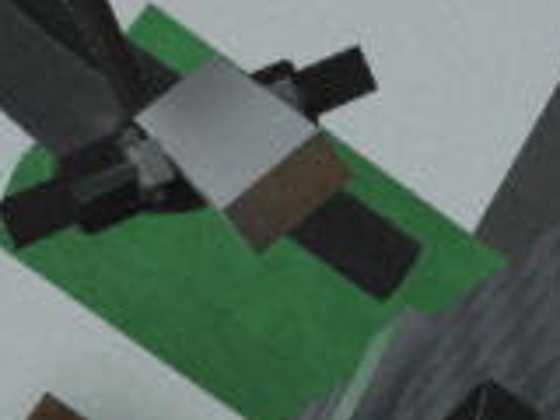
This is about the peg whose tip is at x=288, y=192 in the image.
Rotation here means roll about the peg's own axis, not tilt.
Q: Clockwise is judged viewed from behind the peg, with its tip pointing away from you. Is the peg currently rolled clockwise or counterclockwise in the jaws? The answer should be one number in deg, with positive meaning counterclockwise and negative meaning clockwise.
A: -16
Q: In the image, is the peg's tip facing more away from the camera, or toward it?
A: toward
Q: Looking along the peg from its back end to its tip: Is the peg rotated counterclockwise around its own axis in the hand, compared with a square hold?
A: no
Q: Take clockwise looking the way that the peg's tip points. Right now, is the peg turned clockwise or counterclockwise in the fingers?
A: clockwise
